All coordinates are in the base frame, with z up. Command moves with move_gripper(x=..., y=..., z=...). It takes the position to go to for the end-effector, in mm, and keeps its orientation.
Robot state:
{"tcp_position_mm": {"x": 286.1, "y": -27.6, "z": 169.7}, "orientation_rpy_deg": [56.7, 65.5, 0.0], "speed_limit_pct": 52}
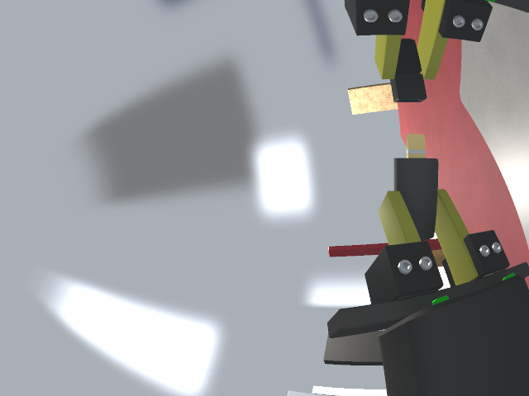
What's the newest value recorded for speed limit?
52%
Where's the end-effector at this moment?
{"x": 286.1, "y": -27.6, "z": 169.7}
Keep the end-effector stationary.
move_gripper(x=286.1, y=-27.6, z=169.7)
